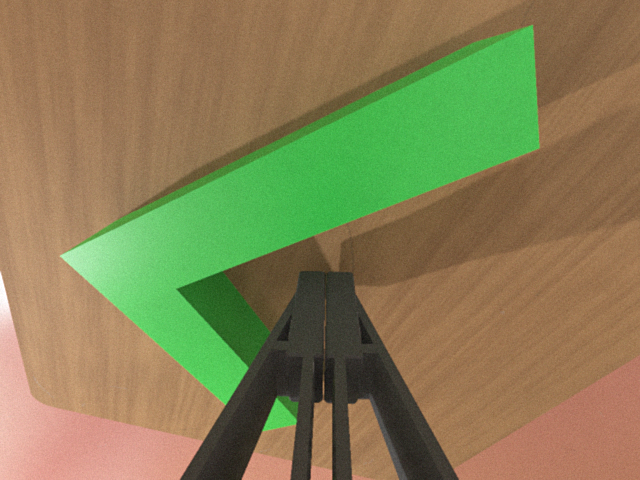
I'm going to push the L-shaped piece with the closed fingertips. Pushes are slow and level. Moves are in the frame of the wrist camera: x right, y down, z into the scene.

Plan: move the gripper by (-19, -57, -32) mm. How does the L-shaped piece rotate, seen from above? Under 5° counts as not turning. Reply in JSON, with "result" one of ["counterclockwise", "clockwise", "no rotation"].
{"result": "counterclockwise"}
